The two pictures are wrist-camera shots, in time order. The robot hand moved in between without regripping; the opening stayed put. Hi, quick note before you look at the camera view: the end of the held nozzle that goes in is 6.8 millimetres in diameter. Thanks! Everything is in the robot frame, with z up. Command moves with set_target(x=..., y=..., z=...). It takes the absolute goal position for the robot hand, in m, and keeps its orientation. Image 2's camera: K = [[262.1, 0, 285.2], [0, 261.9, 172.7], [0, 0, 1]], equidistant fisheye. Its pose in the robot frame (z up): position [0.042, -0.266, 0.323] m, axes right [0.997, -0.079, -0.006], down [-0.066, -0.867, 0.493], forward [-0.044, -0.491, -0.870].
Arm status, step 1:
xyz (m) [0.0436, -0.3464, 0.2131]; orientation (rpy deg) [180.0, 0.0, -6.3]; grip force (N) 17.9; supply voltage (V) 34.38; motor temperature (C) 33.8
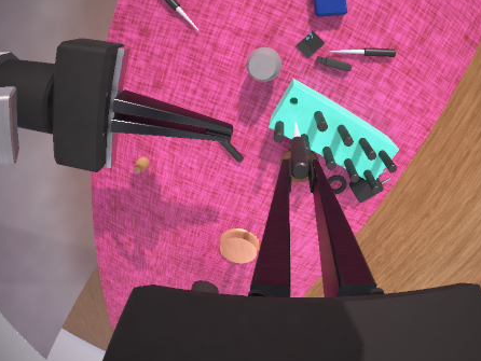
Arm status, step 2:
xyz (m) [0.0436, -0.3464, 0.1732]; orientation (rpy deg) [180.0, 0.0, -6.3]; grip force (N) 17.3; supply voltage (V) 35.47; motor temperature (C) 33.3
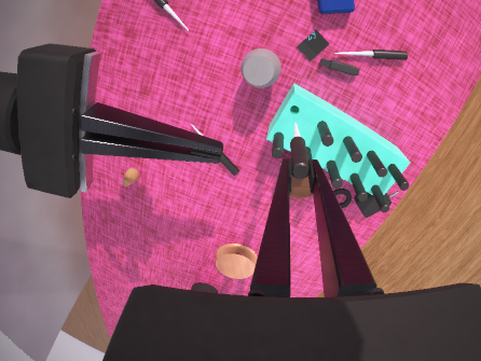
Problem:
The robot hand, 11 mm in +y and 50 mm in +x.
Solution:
set_target(x=0.0936, y=-0.3354, z=0.1732)

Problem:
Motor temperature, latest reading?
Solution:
33.3 C

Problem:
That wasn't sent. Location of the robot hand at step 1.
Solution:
[0.0436, -0.3464, 0.2131]
